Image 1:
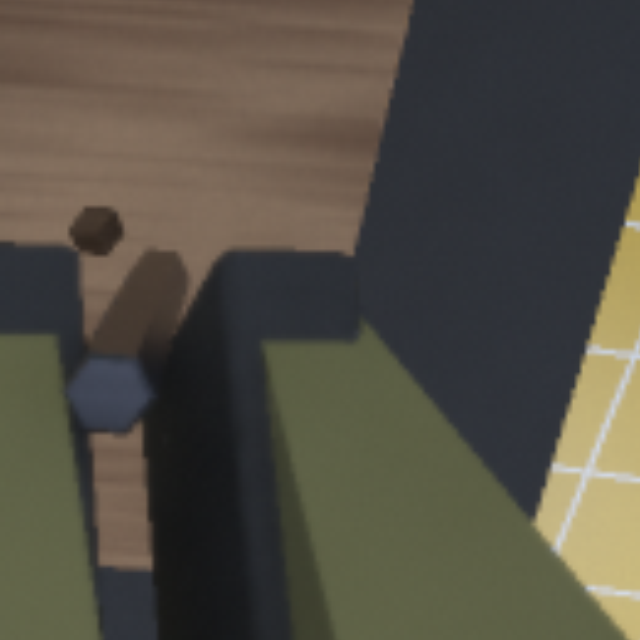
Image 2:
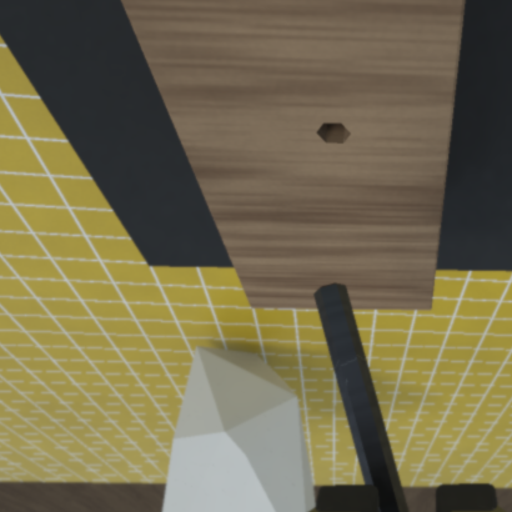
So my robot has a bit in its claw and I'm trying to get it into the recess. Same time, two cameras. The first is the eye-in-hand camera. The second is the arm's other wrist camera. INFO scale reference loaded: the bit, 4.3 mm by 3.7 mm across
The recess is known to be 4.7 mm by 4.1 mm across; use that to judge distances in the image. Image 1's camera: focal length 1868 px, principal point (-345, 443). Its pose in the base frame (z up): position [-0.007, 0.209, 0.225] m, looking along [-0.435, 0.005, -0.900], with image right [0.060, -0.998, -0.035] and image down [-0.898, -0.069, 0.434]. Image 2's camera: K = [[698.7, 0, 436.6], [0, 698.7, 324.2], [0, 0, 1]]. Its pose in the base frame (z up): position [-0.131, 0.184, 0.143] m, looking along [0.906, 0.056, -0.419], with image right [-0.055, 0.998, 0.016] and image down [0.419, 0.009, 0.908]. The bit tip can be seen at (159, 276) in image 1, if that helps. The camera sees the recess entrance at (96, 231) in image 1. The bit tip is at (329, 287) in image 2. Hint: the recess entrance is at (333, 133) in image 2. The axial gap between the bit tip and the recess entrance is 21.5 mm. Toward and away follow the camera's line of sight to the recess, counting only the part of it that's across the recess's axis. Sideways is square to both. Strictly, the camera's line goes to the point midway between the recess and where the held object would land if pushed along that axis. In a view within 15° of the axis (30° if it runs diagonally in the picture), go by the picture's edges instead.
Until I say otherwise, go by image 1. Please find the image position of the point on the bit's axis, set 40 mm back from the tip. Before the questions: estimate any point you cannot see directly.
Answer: (120, 364)

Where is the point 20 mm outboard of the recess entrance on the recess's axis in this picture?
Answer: (146, 323)

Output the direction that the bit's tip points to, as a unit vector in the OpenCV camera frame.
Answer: [0.30, -0.19, 0.93]

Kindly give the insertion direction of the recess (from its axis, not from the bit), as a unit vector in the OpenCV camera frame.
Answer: [0.03, -0.43, 0.90]

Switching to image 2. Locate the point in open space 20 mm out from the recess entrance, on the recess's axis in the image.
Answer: (326, 261)

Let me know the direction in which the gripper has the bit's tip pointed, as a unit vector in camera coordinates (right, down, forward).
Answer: [-0.28, -0.94, 0.18]

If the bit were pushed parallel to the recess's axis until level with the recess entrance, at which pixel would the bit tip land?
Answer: (336, 153)

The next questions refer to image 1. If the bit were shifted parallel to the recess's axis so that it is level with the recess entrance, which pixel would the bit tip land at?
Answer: (103, 182)

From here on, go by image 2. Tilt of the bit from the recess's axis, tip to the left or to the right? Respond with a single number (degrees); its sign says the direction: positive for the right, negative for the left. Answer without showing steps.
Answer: -18

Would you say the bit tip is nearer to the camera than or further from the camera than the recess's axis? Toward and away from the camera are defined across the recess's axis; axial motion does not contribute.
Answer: Further

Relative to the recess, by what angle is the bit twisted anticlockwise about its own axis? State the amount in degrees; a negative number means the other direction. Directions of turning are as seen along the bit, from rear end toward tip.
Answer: 3

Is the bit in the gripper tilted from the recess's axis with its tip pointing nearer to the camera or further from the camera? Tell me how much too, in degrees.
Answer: Nearer, 11°

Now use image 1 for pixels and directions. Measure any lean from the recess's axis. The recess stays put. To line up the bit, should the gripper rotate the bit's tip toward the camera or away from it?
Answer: Rotate the tip 20° toward the camera.

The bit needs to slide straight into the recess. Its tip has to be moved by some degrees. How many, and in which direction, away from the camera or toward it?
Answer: 20 degrees, toward the camera.

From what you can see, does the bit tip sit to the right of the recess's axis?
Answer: Yes
